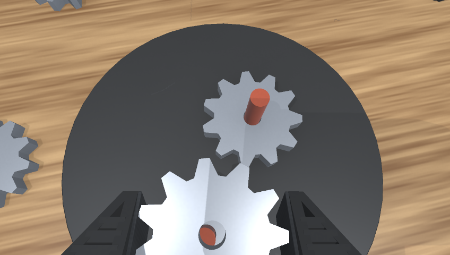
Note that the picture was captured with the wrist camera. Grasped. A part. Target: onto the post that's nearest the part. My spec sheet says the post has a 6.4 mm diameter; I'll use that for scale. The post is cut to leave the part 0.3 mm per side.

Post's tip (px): [204, 239]
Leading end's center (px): [212, 232]
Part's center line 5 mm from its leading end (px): [212, 234]
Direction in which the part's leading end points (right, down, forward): [-0.03, 0.24, 0.97]
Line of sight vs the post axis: 5°
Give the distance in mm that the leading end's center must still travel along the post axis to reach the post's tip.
Hard to tell when looking along the axis: roughly 0 to 7 mm. A side view would settle it.
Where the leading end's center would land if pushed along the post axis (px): [212, 231]
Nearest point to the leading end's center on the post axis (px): [204, 240]
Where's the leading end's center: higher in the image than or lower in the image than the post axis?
Higher
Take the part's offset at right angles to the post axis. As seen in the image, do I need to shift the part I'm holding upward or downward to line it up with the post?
downward
